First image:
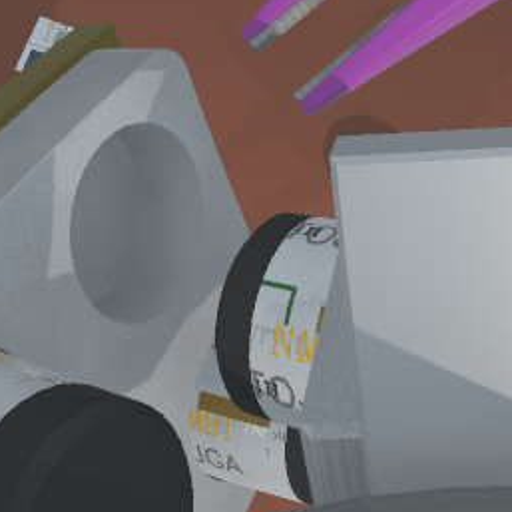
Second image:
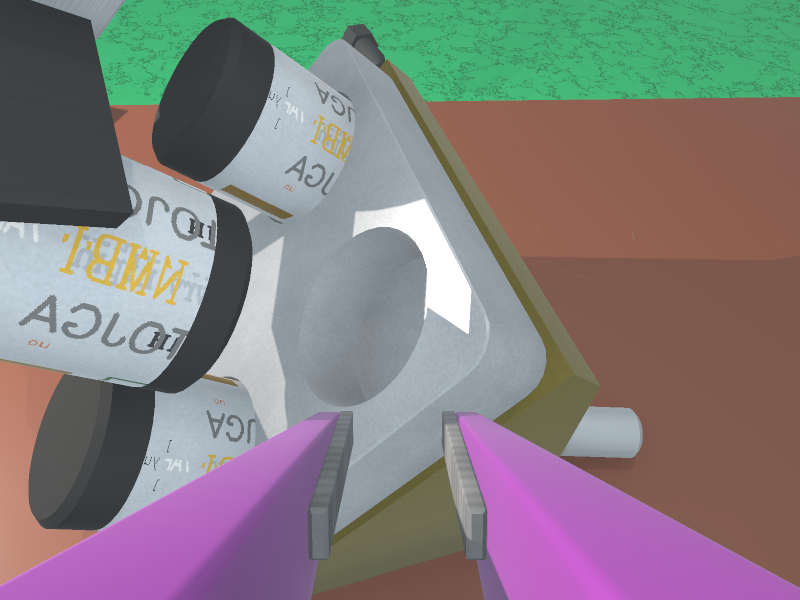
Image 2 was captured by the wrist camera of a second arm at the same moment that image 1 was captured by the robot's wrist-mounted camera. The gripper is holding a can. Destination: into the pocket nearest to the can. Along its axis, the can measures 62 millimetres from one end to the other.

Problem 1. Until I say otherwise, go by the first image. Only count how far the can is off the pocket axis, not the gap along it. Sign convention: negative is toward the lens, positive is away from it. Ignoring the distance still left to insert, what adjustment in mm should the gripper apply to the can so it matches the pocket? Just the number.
-8.8
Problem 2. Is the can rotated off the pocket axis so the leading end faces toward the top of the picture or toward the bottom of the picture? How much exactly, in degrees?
2° up
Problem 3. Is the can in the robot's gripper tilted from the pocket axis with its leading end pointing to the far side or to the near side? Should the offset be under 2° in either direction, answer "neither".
neither
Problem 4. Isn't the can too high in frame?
No
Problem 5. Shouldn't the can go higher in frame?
Yes
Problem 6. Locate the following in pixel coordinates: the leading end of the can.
(269, 313)
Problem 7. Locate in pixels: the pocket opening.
(142, 224)
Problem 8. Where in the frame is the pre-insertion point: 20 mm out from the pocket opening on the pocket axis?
(210, 235)
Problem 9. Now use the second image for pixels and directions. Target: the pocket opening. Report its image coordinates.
(357, 313)
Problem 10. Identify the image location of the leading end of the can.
(203, 298)
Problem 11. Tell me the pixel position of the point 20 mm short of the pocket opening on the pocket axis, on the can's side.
(293, 288)
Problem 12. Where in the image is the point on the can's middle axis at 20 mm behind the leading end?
(114, 270)
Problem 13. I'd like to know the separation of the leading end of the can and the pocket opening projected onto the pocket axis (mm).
32.5
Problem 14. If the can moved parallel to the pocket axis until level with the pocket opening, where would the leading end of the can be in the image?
(313, 335)
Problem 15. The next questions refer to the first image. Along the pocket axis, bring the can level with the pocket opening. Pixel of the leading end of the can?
(156, 290)
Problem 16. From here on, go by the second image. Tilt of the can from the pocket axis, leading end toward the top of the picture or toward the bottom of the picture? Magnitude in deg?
1° up
